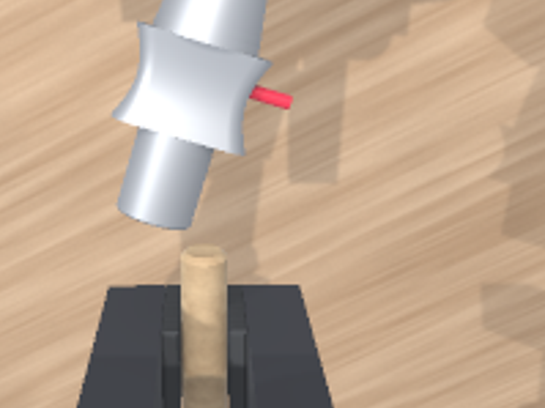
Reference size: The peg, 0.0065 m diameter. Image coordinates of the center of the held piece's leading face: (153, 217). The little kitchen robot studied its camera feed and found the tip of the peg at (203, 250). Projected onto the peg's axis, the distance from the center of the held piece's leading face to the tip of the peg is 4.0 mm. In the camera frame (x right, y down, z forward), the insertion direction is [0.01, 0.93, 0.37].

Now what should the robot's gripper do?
Swing the held piece's back end 17 degrees left and 10 degrees toward the camera, pivoting on its leading end. Move the held piece 6.8 mm right and 2.5 mm toward the camera. Then guide it straight on.

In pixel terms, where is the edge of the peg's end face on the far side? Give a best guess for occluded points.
(203, 243)

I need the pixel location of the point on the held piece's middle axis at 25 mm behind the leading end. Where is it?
(205, 40)

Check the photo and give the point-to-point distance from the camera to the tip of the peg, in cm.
12.4 cm

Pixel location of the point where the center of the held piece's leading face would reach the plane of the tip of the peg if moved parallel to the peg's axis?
(154, 244)

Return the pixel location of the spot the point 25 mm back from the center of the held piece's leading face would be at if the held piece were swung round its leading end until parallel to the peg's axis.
(147, 36)

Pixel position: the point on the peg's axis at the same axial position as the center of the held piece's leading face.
(203, 223)
